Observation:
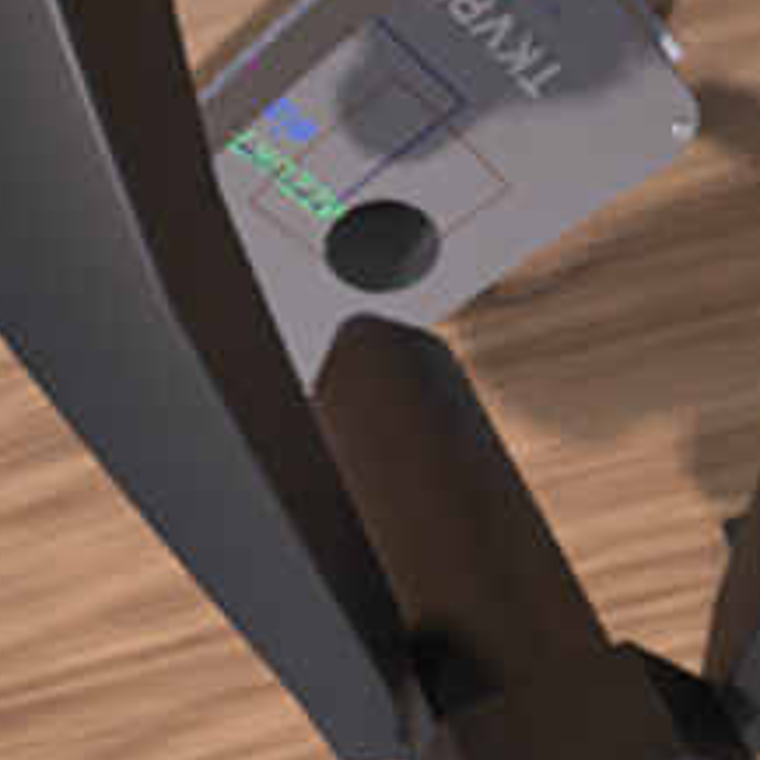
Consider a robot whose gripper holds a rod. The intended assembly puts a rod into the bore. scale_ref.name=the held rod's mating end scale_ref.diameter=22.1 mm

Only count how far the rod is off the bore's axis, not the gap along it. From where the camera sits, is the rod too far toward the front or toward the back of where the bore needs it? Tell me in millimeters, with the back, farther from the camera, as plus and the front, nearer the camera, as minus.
-15 mm
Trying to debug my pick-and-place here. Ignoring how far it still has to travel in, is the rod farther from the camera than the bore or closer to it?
Closer
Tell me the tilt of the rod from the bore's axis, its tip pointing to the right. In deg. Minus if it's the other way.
-15
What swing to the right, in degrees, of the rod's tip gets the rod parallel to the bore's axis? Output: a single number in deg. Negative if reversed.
15
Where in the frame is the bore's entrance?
(382, 247)
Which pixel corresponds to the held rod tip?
(359, 333)
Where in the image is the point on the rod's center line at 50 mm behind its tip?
(474, 580)
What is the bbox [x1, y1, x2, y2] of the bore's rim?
[323, 198, 441, 293]
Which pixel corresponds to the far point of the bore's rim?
(383, 293)
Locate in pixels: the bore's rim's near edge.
(381, 198)
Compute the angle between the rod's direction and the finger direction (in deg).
91 degrees
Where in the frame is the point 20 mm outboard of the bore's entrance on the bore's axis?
(384, 310)
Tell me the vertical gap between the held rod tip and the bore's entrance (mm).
44 mm
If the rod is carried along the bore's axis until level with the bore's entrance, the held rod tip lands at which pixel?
(358, 184)
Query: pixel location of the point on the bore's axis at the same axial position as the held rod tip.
(389, 402)
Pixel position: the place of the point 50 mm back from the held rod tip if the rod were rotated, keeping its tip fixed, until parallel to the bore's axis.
(367, 602)
